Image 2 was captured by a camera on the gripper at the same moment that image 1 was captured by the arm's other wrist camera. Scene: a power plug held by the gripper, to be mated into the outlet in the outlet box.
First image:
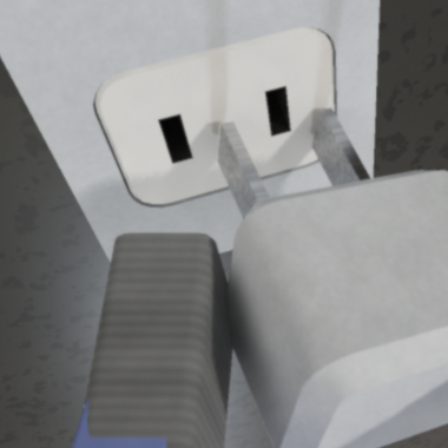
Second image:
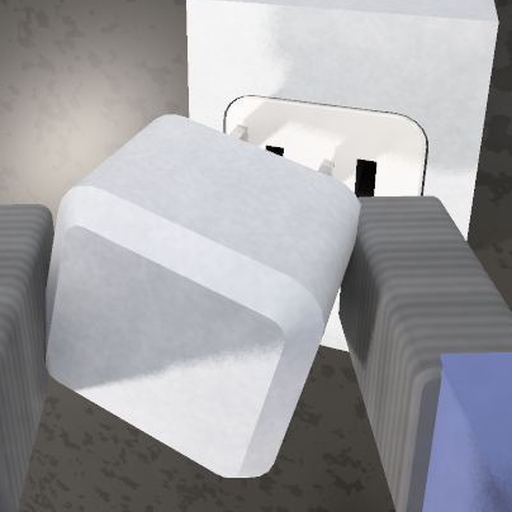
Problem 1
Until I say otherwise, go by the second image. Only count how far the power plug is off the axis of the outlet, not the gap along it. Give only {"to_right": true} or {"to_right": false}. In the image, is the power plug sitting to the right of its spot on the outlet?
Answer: {"to_right": false}
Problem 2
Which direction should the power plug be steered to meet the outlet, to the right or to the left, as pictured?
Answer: It should be steered to the right.
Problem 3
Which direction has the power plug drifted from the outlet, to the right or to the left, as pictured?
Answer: It has drifted to the left.
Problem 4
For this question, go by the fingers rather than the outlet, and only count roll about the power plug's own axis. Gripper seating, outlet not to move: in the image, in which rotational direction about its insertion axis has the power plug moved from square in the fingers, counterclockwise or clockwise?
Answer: Clockwise
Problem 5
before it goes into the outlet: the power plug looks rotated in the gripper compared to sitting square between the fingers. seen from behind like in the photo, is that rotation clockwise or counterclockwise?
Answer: clockwise
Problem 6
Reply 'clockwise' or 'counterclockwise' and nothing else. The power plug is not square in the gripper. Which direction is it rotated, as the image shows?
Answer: clockwise
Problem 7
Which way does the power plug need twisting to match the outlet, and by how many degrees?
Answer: Counterclockwise, 13°
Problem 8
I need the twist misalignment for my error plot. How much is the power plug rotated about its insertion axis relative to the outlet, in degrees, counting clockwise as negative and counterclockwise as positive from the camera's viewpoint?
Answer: -13°
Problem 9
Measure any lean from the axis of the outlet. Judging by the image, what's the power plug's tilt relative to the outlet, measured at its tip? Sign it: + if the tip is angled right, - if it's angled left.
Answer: 4°
